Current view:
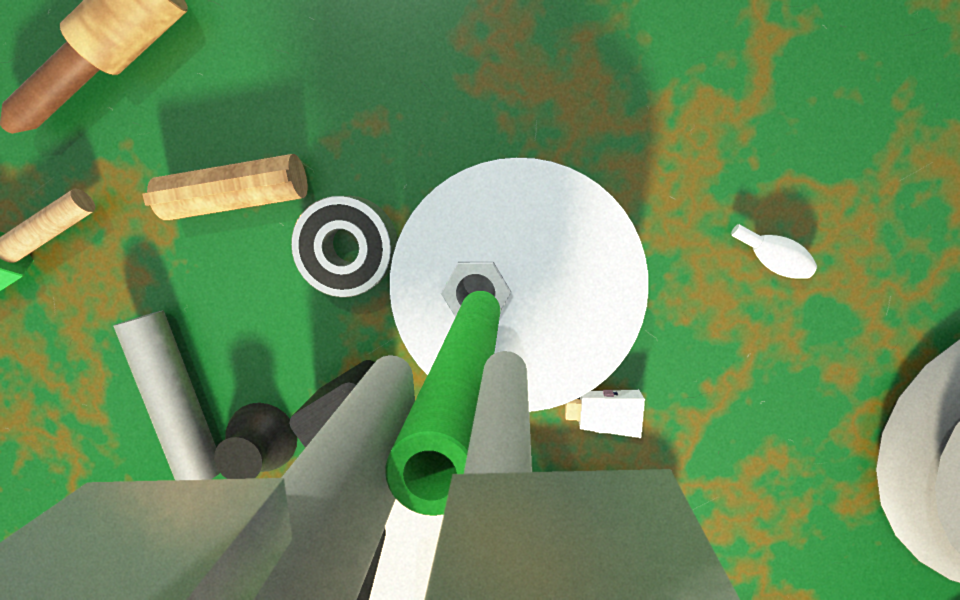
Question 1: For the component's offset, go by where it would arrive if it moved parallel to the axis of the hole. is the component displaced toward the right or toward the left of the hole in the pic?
toward the right

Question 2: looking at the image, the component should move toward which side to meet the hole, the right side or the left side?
the left side

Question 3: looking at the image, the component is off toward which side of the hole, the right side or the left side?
the right side

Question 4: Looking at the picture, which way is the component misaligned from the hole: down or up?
Down

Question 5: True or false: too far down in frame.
True

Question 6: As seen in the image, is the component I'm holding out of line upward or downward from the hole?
downward
